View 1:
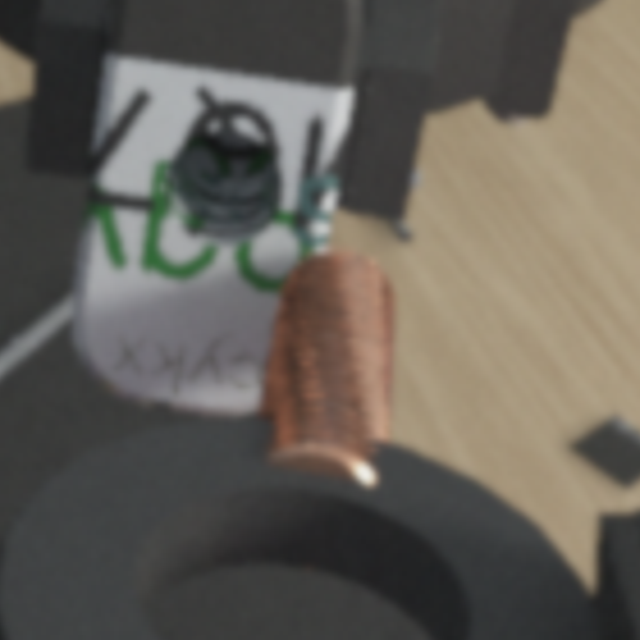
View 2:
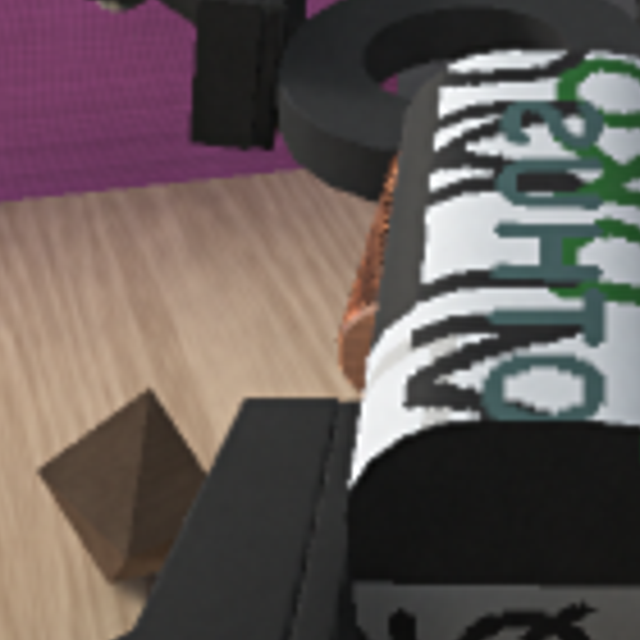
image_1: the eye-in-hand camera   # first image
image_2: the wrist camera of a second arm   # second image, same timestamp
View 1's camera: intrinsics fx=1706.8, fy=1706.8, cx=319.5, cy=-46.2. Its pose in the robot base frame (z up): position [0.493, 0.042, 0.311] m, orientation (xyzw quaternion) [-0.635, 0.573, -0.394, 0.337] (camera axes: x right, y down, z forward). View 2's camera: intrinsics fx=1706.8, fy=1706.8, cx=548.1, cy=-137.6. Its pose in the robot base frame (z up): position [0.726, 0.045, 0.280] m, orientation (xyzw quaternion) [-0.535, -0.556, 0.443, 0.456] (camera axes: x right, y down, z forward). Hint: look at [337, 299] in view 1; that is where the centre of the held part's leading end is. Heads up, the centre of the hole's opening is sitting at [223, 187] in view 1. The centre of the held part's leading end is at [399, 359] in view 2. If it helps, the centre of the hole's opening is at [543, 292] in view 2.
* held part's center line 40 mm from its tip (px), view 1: [300, 603]
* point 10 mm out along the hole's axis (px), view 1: [217, 222]
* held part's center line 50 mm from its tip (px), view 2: [476, 45]
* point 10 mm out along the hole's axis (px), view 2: [546, 198]
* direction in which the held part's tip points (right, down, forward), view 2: [-0.08, 0.37, -0.92]
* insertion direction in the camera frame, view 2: [-0.02, 0.51, -0.86]
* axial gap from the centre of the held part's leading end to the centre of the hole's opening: 1 mm
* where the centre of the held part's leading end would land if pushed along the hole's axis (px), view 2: [398, 367]
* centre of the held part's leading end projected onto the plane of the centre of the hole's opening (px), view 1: [337, 295]

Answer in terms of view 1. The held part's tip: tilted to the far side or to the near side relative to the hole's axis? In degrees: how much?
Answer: near side, 9 deg

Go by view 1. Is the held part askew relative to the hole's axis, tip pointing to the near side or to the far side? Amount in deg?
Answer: near side, 9 deg

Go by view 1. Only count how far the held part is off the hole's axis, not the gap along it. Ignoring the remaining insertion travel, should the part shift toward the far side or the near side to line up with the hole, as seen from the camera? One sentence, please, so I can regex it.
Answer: It should shift toward the near side.

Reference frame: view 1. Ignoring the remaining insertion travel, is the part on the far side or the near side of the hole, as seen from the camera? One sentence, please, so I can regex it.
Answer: It is on the far side.

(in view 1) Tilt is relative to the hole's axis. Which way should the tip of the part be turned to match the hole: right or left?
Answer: Left

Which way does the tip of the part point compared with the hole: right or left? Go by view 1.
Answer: Right

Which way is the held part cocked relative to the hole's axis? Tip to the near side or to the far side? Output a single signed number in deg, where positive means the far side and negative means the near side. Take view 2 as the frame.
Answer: -9
